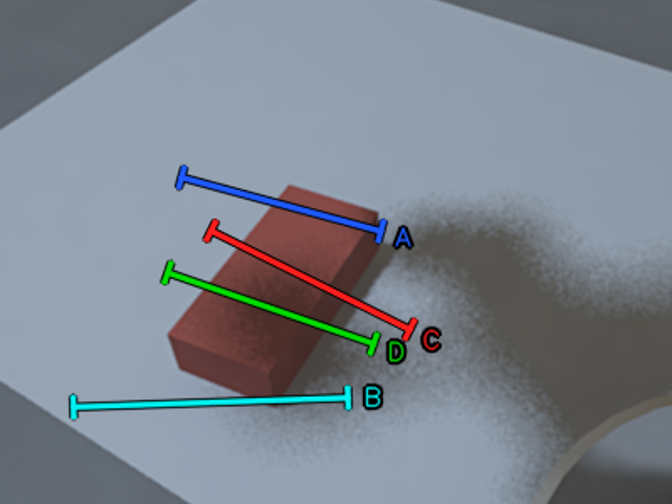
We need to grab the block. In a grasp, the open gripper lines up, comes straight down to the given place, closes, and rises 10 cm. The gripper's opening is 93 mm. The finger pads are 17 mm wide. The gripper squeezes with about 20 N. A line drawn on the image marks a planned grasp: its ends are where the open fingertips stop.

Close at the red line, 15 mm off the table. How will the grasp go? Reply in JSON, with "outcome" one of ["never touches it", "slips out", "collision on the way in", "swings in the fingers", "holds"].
{"outcome": "holds"}
